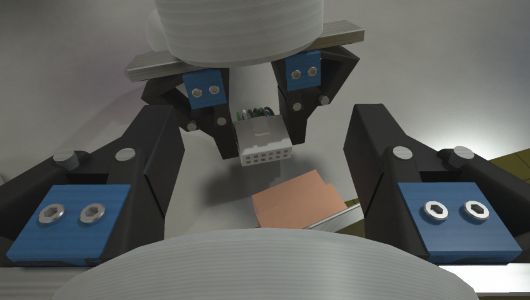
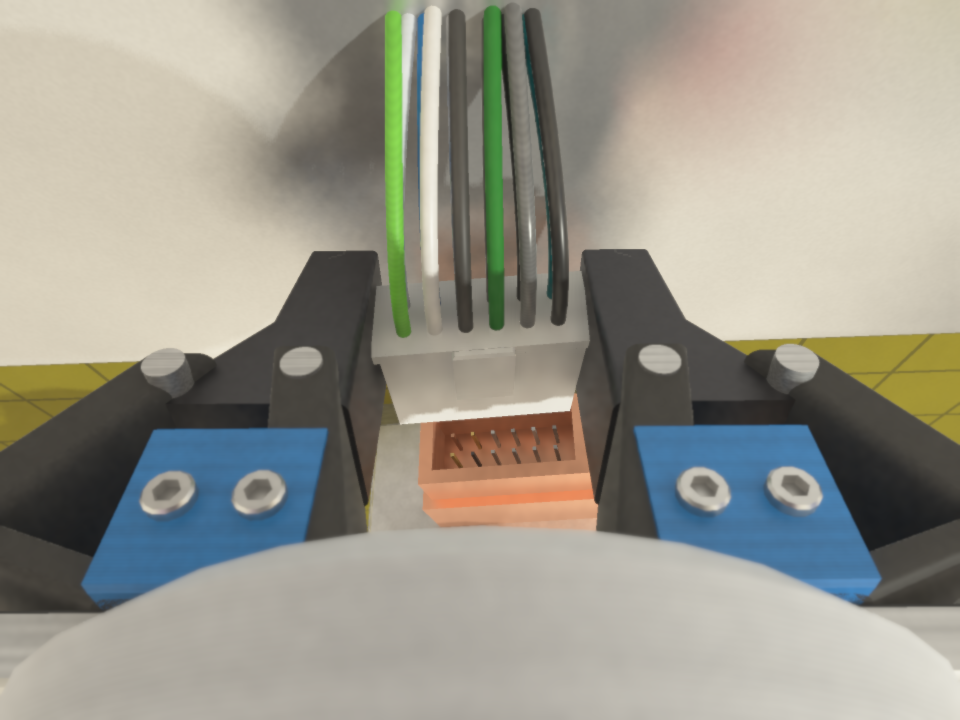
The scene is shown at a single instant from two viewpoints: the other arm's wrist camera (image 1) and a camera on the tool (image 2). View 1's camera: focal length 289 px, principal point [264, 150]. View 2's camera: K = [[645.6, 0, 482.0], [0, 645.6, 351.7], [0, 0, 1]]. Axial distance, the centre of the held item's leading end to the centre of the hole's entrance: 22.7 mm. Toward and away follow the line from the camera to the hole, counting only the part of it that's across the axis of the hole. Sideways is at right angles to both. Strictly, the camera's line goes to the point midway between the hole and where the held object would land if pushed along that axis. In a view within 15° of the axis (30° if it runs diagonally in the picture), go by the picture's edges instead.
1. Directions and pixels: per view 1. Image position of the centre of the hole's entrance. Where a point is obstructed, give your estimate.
[284, 190]
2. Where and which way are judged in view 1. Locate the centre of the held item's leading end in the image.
[267, 156]
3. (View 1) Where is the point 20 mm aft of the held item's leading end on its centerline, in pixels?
[259, 129]
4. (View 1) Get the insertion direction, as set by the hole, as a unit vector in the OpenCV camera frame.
[0.40, 0.73, -0.56]
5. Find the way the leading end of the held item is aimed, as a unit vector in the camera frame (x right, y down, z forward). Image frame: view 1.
[0.23, 0.78, -0.58]
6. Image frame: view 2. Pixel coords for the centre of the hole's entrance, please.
[501, 438]
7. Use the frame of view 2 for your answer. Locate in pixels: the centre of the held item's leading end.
[482, 388]
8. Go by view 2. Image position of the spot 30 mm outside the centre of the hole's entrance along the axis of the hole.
[470, 370]
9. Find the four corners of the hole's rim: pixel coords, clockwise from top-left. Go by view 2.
[433, 418], [571, 406], [575, 459], [431, 470]
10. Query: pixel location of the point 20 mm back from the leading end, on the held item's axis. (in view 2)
[480, 328]
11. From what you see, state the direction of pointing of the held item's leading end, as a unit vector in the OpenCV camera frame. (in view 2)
[0.02, 0.48, 0.88]
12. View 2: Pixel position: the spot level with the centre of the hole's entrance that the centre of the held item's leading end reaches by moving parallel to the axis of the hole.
[504, 437]
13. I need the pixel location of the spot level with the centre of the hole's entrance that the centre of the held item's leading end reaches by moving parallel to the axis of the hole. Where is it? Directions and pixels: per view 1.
[285, 190]
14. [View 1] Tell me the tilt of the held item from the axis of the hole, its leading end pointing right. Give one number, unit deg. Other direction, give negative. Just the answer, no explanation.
-10
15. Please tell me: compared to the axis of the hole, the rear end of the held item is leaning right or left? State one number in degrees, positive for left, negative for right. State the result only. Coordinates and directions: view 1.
-10
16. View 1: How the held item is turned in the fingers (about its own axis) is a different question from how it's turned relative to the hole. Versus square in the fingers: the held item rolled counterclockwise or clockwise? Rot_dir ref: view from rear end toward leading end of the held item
counterclockwise
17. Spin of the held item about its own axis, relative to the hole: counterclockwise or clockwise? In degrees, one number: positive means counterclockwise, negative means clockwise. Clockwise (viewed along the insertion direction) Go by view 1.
+4
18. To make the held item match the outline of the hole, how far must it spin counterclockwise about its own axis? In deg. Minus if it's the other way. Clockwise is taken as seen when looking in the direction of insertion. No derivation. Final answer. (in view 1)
-4
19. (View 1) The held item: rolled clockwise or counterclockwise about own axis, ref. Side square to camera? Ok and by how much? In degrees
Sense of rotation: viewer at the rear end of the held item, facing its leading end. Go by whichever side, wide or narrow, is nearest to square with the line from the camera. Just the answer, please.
counterclockwise, 11°
